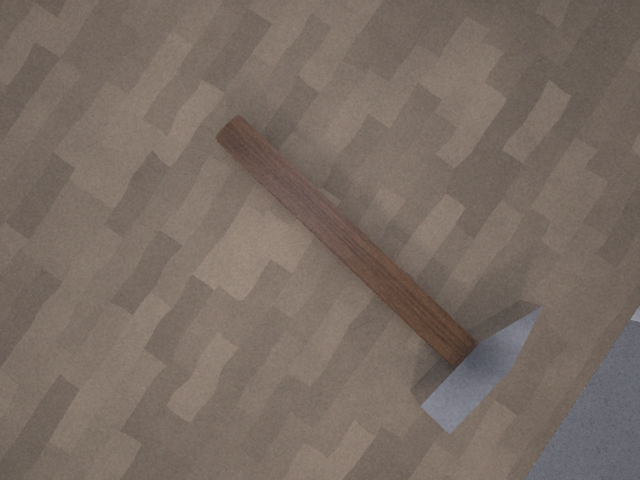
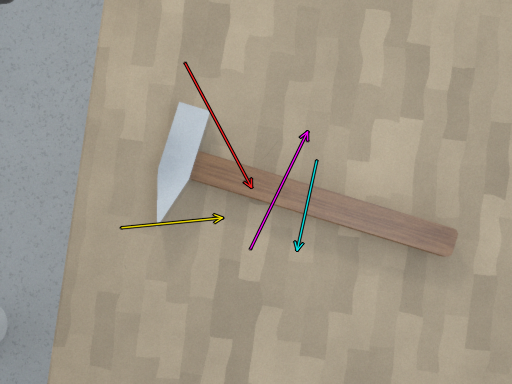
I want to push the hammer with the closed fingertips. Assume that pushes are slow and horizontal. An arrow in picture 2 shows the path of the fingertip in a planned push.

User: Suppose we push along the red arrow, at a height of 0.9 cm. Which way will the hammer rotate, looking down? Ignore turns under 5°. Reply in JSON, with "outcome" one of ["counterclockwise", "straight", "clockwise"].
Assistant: {"outcome": "clockwise"}
